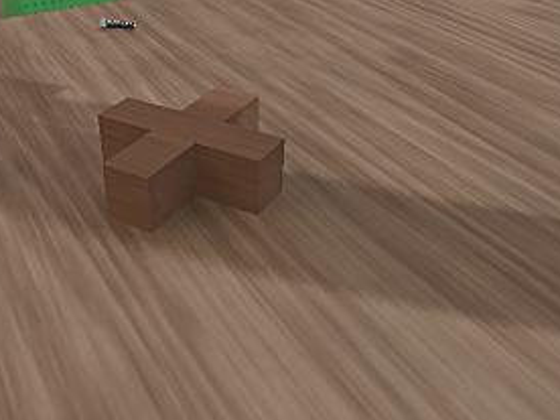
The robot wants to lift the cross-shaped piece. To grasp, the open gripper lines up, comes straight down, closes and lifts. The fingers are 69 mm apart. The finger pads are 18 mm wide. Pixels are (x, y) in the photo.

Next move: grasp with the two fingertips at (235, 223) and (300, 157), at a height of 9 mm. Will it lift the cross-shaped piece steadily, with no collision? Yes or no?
Yes
